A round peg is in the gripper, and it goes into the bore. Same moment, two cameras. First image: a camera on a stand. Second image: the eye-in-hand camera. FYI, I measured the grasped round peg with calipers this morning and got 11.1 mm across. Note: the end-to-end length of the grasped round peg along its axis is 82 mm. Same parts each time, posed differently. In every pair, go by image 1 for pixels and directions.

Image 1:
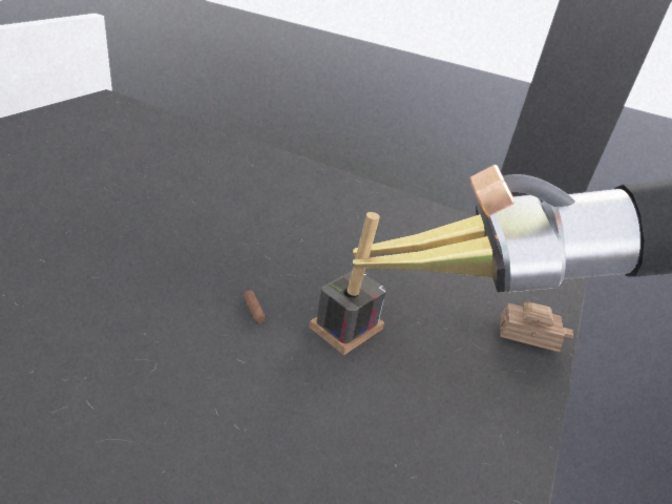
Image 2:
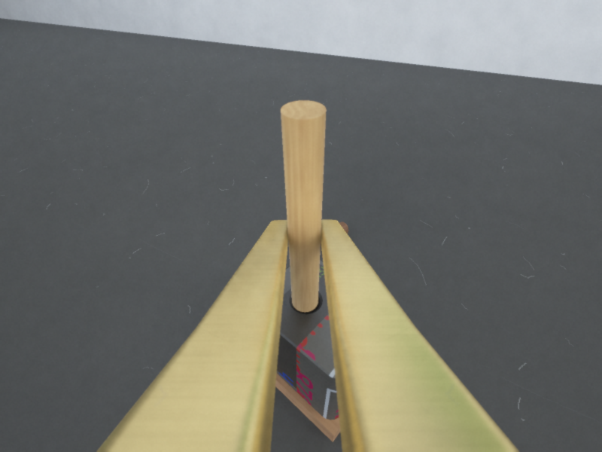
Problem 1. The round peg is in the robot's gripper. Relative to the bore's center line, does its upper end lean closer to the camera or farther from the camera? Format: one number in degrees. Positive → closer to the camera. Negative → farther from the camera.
+0.9
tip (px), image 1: (353, 291)
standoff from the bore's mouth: 2 mm

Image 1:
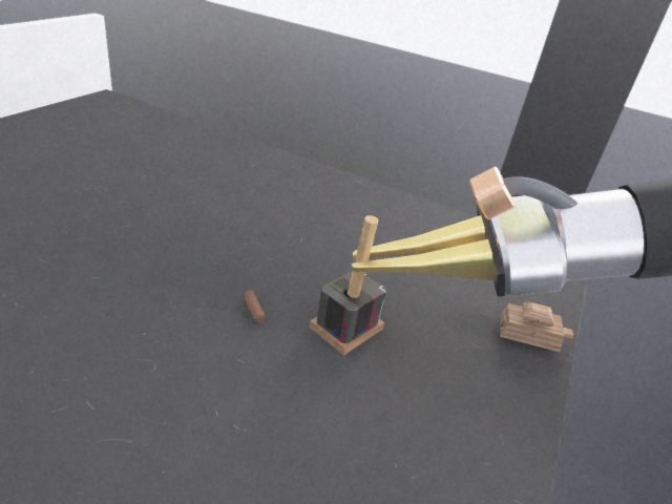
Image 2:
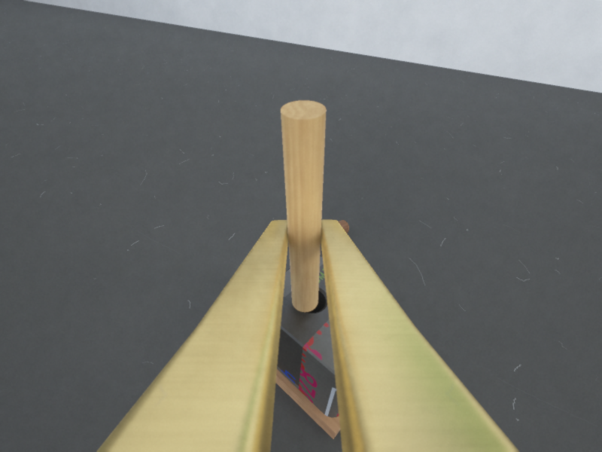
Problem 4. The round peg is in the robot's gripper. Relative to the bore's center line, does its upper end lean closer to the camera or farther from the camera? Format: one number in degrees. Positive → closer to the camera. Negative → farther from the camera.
+3.3
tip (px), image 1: (353, 293)
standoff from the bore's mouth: 2 mm
